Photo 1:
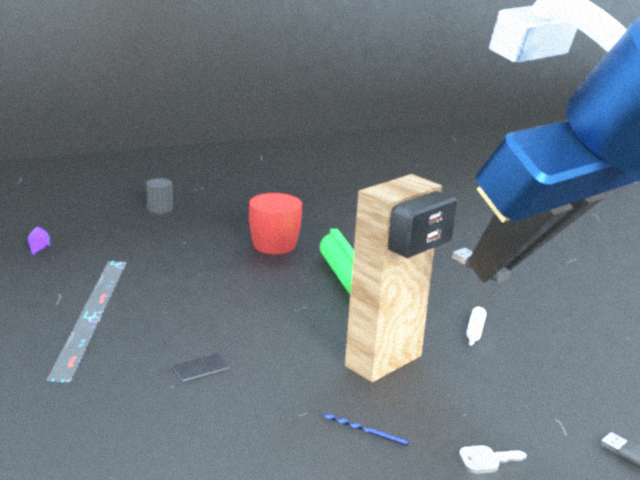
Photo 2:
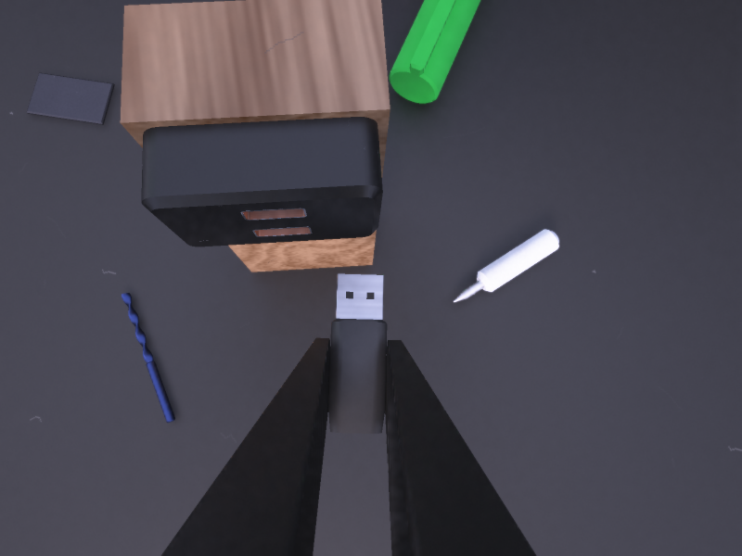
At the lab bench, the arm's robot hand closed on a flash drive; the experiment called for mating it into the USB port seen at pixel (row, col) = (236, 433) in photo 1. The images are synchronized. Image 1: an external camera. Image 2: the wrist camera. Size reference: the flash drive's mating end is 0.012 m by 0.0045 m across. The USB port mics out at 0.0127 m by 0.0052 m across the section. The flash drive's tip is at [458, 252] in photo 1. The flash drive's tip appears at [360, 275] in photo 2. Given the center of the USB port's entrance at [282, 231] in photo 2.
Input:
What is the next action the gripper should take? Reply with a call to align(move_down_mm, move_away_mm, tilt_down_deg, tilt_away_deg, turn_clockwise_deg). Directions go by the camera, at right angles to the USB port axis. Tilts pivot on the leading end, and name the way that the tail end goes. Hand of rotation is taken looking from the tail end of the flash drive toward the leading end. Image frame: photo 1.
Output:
align(-3.8, -22.7, -4, 4, 0)

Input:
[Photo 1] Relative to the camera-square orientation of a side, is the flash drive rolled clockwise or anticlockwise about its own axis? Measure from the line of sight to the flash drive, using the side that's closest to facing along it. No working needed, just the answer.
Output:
anticlockwise
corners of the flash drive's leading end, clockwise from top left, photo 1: [452, 251], [464, 247], [463, 253], [451, 257]
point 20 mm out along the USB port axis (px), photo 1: [458, 246]
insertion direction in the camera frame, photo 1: [-0.69, -0.33, 0.64]
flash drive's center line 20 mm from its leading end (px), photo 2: [358, 352]
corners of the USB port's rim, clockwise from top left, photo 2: [253, 230], [308, 226], [310, 233], [257, 236]
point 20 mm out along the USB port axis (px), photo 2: [285, 315]
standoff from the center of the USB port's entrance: 9 mm
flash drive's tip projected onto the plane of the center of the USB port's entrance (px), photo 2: [358, 243]
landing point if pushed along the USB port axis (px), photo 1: [448, 248]
